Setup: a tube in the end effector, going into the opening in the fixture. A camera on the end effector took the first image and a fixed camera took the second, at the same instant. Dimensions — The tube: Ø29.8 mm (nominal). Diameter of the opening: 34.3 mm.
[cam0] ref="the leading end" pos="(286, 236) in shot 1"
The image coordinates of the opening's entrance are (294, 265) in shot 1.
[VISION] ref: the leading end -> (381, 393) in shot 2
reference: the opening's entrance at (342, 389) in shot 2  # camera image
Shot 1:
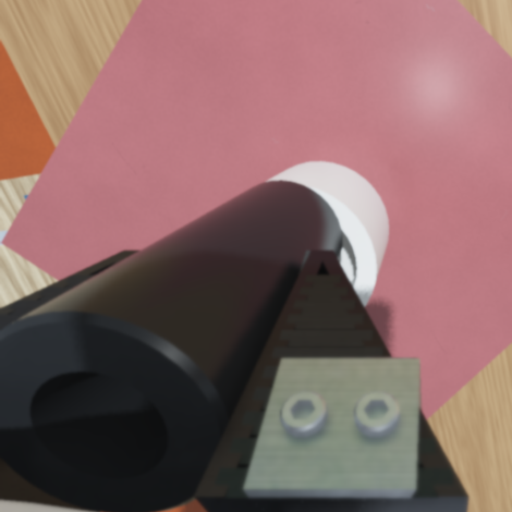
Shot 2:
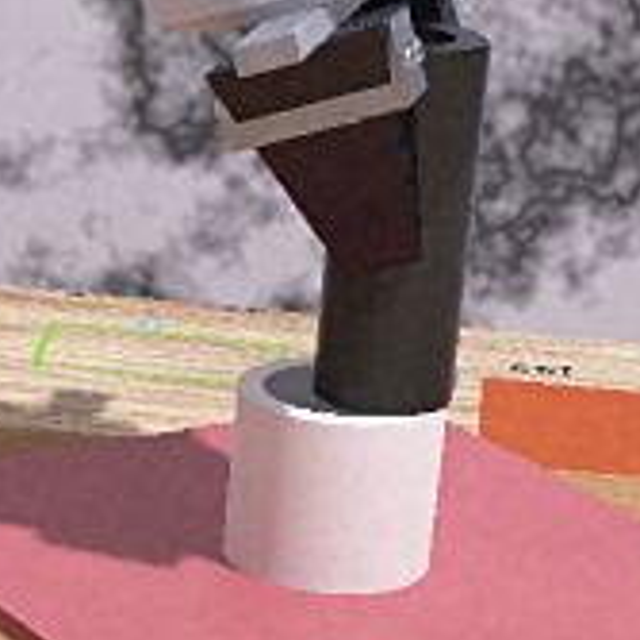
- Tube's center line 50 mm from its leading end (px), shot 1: (201, 323)
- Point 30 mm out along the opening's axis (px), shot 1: (255, 313)
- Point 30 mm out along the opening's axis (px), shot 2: (356, 253)
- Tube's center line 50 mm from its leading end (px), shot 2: (405, 162)
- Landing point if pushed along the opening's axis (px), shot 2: (381, 394)
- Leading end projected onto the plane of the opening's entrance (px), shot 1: (286, 235)

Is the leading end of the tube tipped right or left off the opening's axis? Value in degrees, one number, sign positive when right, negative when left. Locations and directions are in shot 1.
0
